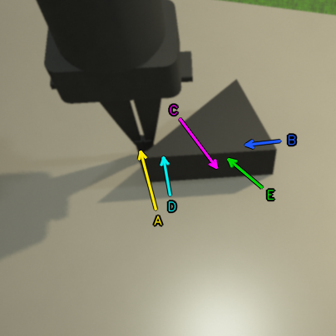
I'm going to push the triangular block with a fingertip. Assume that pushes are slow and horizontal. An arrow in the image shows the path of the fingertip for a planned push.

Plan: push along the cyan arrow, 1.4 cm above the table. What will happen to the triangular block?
It slides, and turns clockwise by about 15° (seen from above).
